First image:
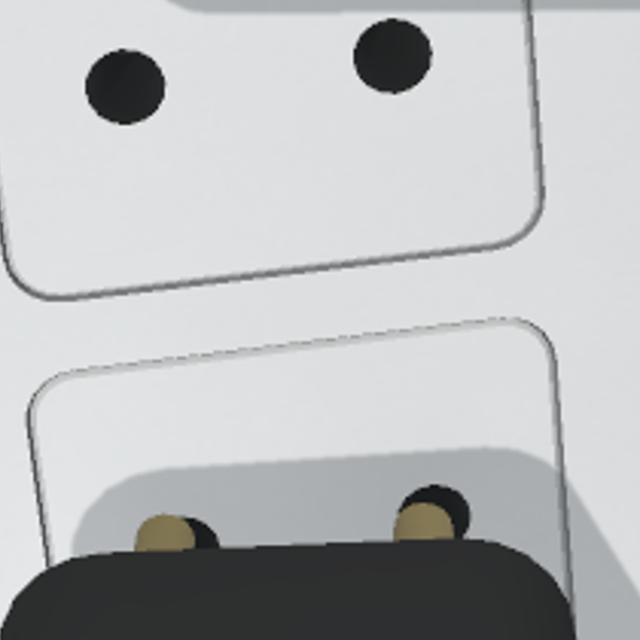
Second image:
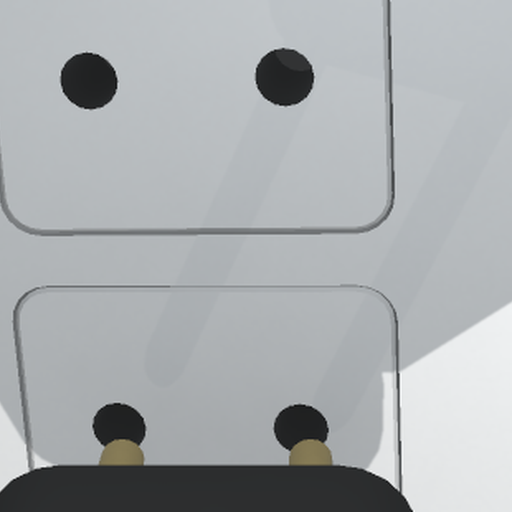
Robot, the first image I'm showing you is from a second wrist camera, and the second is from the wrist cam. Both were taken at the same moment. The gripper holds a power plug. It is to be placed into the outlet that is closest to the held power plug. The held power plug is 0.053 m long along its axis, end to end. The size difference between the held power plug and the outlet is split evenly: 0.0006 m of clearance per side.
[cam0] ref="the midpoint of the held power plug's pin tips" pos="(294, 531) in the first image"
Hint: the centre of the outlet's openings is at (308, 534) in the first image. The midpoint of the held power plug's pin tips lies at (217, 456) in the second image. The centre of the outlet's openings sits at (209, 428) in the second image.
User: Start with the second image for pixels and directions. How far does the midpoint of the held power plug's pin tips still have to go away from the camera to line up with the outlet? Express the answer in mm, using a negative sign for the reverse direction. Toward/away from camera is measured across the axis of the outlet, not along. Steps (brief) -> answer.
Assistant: The second image: tip at (217, 456), outlet at (209, 428)
The first image: tip at (294, 531), outlet at (308, 534)
Let g be the gap along the axis, d the offset away from the second image's camera, and s the offset to the right in the second image
s ≈ 1.6 mm
In the second image it looks 2.3 mm out along the axis: 0.52 g + 0.86 d - 0.01 s = 2.3
In the first image it looks -0.4 mm out along the axis: 0.52 g - 0.8 d - 0.31 s = -0.4
Solving: g = 2.2 mm, d = 1.3 mm
Answer: -1.3
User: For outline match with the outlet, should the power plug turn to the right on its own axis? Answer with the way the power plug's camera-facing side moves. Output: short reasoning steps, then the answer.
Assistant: Across its tip, its midline runs from (103, 456) to (331, 456)
Matched to the outlet, that would run from (103, 460) to (331, 451)
So it's rolled about 2° to the right
Answer: No
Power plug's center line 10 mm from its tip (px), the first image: (291, 609)
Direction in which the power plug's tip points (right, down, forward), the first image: [0.01, -0.26, 0.97]
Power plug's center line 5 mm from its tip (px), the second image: (213, 483)
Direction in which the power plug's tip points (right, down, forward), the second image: [0.00, -0.25, 0.97]
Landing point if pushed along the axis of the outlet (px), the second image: (220, 444)
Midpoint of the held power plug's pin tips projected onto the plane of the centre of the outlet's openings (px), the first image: (292, 515)
